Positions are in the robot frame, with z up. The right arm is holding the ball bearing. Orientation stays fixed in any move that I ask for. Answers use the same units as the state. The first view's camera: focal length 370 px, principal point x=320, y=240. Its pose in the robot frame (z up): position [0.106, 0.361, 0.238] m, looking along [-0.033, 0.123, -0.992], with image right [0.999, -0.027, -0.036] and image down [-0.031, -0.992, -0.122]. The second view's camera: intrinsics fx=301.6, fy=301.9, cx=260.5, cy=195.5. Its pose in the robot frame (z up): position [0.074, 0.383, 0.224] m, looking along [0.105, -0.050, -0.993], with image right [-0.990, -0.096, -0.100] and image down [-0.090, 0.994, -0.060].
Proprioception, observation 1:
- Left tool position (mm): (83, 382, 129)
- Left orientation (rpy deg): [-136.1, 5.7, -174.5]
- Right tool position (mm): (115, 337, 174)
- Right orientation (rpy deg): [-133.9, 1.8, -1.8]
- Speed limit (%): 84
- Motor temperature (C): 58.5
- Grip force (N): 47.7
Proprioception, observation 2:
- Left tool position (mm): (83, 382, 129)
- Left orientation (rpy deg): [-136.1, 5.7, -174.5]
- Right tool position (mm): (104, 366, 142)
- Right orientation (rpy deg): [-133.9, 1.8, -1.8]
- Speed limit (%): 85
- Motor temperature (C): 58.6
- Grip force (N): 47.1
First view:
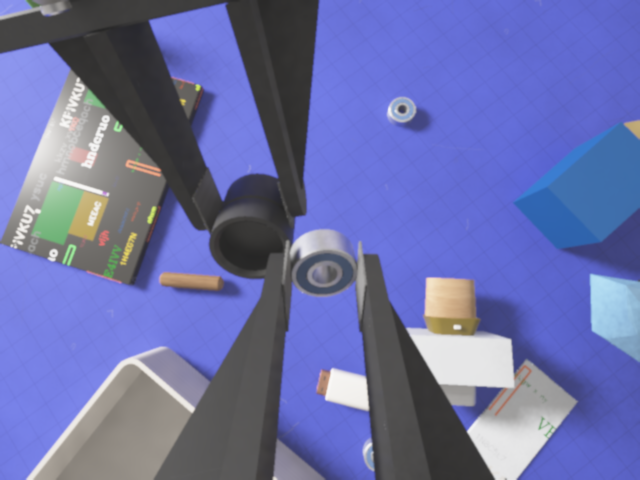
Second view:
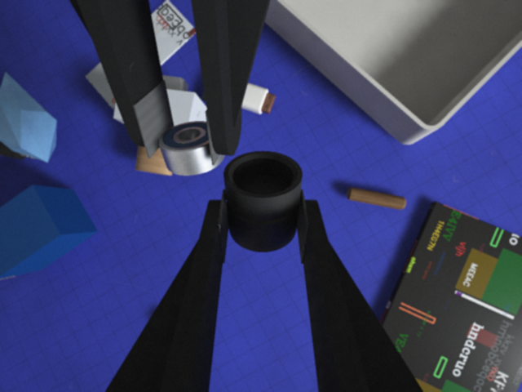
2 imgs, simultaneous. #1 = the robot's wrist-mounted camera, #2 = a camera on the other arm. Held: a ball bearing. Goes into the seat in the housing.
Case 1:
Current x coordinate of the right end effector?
104

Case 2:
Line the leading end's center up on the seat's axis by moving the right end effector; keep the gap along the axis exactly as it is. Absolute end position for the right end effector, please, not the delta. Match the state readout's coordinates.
(84, 366, 142)

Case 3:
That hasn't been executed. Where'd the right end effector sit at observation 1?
(115, 337, 174)
